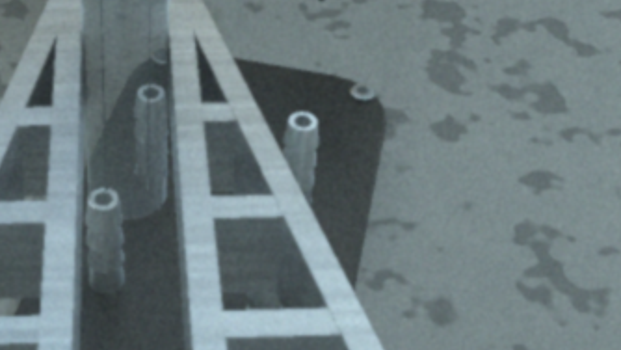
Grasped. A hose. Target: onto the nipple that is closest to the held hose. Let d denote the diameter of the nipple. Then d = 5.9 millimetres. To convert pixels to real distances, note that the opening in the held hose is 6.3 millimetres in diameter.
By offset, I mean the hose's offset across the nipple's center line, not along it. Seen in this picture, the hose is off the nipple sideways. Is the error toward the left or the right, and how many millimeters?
Toward the right, 3.6 mm

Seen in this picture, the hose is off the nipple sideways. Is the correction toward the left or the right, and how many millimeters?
Toward the left, 3.6 mm

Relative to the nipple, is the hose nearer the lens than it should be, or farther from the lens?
Nearer

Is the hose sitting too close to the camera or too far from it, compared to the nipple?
Too close
